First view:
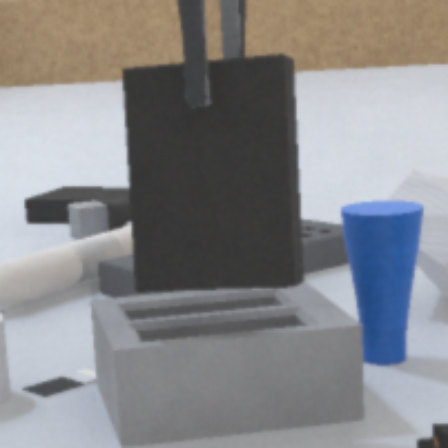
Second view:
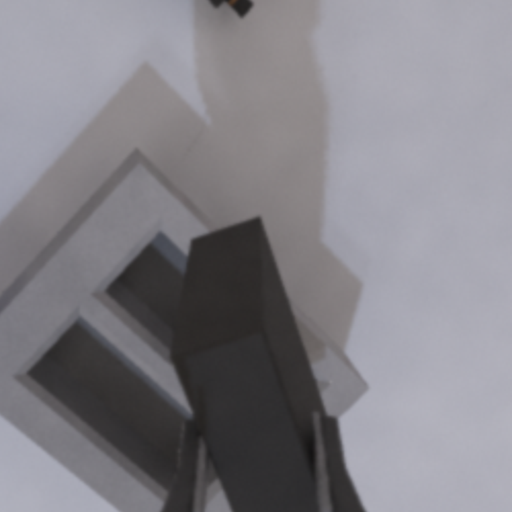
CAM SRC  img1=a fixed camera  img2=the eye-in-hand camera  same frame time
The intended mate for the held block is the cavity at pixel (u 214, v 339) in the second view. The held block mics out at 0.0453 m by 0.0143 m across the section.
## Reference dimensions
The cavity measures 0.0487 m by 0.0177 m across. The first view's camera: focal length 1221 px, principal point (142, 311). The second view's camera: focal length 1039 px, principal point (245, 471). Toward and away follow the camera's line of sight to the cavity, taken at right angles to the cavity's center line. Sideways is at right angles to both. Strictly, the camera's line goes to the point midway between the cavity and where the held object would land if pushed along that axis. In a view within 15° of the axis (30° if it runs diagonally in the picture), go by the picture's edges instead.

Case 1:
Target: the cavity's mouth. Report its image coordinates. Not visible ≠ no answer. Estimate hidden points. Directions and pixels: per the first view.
(222, 323)
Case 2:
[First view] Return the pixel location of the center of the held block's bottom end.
(219, 287)
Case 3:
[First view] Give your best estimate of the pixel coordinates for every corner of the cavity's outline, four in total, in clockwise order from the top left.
(135, 324), (295, 308), (311, 323), (144, 340)
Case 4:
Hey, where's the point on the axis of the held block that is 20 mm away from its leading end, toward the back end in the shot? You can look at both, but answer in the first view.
(216, 216)
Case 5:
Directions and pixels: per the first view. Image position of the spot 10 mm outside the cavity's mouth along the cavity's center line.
(220, 290)
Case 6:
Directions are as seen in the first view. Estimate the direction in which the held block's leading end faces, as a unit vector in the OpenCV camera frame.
[0.06, 0.99, 0.10]
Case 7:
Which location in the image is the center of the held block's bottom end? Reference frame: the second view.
(262, 330)
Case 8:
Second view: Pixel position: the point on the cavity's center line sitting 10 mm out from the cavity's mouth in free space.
(218, 352)
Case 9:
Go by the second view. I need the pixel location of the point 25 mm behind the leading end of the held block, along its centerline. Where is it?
(263, 378)
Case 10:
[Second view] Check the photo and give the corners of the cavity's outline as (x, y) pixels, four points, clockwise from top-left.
(160, 232), (319, 383), (263, 437), (103, 293)
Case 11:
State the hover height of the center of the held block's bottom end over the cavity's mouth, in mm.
13.4
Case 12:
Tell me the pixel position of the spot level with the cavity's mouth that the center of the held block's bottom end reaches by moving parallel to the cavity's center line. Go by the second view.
(254, 313)
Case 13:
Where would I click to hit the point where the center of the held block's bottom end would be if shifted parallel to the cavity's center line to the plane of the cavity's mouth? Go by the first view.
(222, 333)
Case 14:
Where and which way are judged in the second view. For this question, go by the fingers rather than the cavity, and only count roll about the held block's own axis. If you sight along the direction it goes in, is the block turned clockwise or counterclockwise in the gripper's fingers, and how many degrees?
Counterclockwise, 18 degrees
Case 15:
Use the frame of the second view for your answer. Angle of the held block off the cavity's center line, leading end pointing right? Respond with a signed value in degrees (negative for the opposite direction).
8
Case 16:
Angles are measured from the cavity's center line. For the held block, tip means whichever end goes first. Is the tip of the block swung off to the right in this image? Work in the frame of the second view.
Yes.
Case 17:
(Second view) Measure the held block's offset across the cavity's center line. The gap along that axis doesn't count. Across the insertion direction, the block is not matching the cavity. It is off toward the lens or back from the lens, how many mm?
Toward the lens, 2.0 mm.
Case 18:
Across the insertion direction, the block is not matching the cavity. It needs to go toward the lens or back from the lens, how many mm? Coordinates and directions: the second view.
Back from the lens, 2.0 mm.
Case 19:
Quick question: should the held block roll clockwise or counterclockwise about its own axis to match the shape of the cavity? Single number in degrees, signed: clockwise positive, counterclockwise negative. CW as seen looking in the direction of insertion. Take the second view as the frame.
-26
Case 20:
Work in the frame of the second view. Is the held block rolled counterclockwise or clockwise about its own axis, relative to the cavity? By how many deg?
26° clockwise
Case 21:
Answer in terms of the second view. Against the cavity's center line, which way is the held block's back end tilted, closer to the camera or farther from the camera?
Farther
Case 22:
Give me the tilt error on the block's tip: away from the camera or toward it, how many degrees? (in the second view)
Toward the camera, 2°
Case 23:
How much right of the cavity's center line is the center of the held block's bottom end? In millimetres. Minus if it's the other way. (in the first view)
-0.2
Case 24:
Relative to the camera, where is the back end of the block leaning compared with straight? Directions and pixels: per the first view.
Away from the camera
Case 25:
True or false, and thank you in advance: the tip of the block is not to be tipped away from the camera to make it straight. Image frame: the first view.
False
